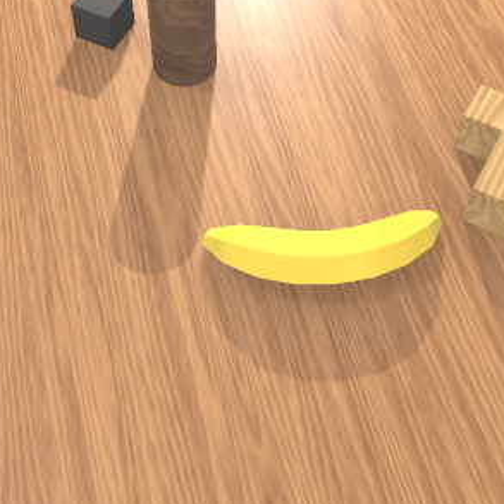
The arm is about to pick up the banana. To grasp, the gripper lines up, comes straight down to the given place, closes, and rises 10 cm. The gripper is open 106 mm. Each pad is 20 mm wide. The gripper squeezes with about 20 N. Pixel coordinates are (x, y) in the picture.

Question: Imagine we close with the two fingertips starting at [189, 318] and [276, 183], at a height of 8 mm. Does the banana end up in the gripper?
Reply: Yes.
